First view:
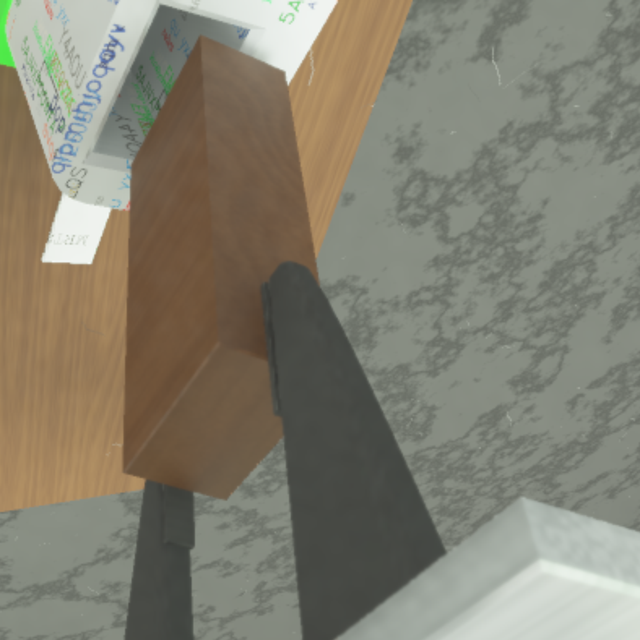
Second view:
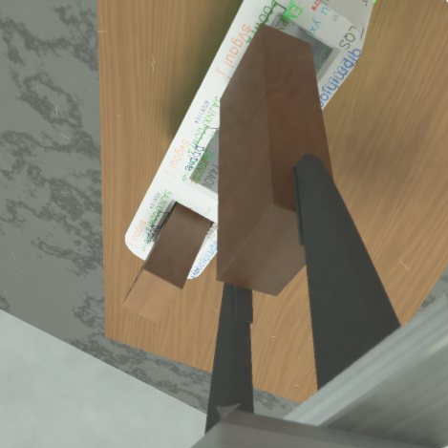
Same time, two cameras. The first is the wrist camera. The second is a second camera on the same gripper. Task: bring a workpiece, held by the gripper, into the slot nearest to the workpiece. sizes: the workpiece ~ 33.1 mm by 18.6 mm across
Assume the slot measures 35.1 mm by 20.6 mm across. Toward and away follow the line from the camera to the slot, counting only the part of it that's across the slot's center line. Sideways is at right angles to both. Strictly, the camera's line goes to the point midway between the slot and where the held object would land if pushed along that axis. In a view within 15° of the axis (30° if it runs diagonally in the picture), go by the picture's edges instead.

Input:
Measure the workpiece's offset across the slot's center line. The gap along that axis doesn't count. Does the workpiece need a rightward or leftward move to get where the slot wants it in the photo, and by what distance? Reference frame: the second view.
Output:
Rightward, 6.5 mm

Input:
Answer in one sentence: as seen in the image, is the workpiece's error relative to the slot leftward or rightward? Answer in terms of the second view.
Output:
Its error is leftward.

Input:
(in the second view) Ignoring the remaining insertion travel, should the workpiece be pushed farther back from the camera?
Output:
Yes.

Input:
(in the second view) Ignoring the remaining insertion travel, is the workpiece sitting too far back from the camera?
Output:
No.

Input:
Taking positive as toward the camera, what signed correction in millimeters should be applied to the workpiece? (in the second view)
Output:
-1.0 mm

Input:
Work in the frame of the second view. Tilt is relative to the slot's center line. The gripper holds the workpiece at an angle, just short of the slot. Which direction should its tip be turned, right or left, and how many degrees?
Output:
Right, 16 degrees
